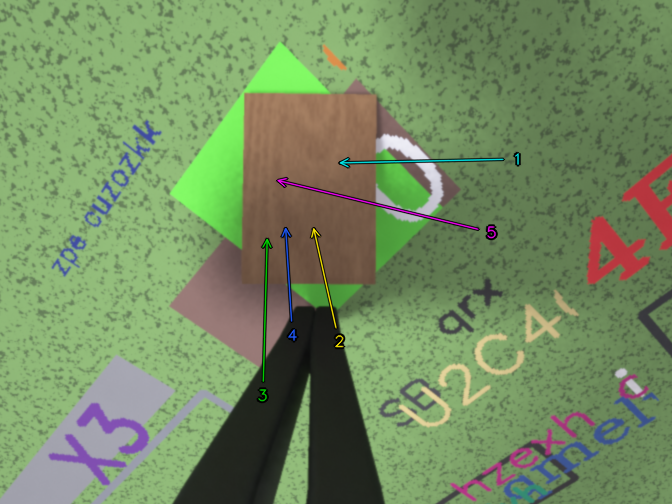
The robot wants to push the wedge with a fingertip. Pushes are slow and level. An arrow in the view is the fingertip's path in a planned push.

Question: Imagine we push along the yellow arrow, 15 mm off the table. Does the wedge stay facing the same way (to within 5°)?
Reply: Yes
